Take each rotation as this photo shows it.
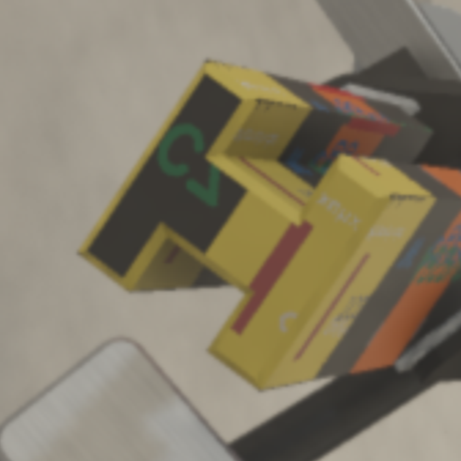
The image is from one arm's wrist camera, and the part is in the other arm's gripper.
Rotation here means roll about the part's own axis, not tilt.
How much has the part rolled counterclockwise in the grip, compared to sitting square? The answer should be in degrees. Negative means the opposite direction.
19

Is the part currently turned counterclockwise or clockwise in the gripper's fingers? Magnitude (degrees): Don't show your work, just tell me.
19° counterclockwise
